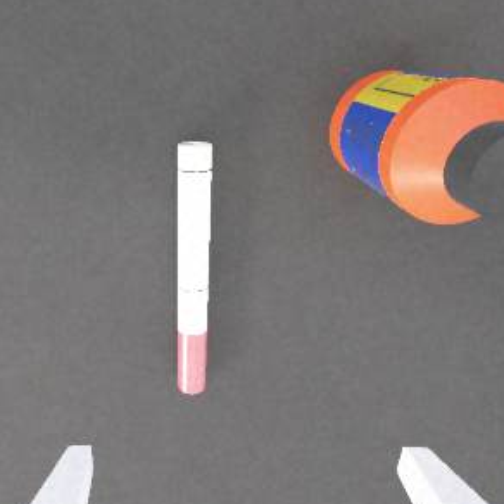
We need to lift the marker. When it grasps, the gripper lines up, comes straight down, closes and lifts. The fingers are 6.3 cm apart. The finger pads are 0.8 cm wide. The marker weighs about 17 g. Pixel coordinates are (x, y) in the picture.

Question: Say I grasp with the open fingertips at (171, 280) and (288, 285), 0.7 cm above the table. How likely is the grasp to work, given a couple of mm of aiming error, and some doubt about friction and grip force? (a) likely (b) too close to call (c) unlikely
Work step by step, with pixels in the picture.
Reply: Way in: clear.
The fingers overlap it by 0.9 cm from their tips.
Width at the pads: 1.5 cm
Once gripped, the pads press on it head-on.
Weight: about 17 g
Center of mass: (193, 279), 0.1 cm horizontally from the middle of where it's gripped
The pads can hold that.
Answer: a
